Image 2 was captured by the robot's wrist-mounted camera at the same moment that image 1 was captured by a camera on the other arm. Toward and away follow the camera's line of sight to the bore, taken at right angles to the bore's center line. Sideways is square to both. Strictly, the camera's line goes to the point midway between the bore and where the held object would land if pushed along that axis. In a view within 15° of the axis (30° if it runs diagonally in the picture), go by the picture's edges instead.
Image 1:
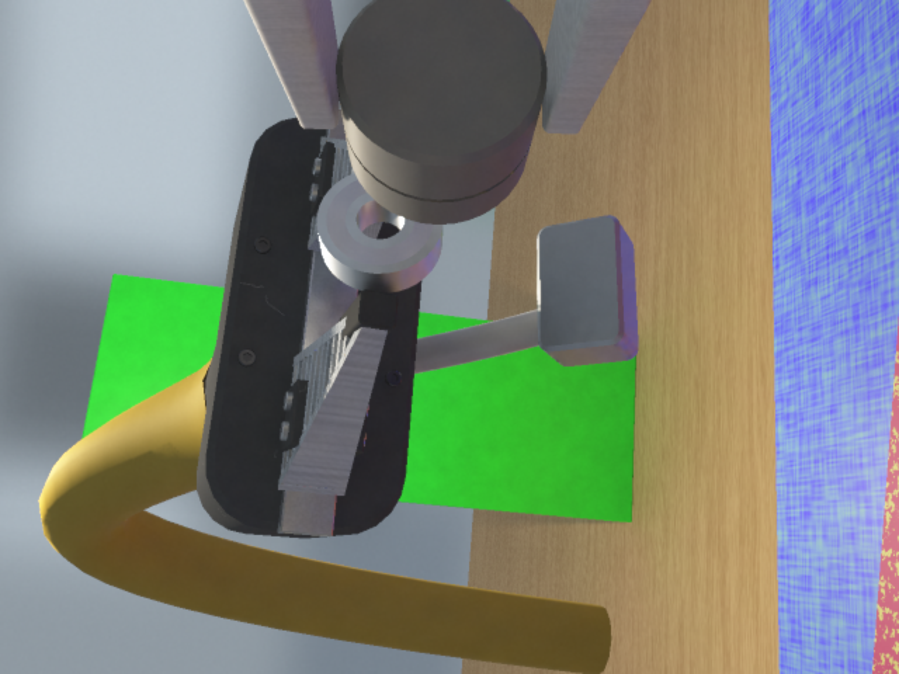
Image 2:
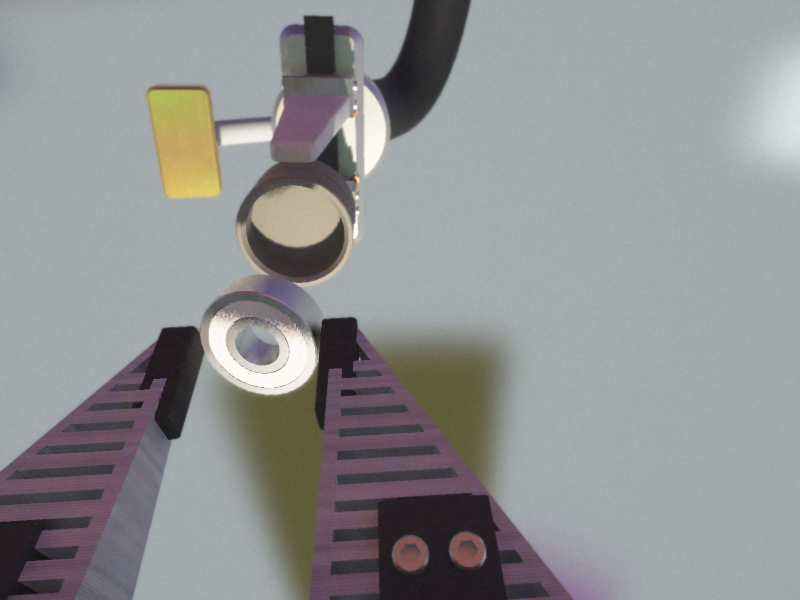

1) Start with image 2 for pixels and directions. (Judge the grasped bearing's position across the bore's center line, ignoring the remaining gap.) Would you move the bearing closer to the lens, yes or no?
Yes
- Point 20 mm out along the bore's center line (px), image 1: (436, 189)
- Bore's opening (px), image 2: (295, 235)
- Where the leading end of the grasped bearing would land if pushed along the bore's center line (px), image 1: (373, 153)
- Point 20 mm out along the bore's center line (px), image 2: (284, 264)
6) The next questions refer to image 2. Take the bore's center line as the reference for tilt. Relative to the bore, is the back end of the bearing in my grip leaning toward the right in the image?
No
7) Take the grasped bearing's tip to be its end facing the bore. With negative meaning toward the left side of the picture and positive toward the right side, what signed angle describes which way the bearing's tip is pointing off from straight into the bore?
+10.5°
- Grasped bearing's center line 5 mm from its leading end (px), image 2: (263, 337)
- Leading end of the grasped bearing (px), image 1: (380, 219)
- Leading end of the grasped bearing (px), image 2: (271, 326)
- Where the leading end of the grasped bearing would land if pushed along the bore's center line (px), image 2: (289, 273)
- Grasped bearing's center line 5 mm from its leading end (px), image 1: (381, 231)
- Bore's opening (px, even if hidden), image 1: (438, 141)
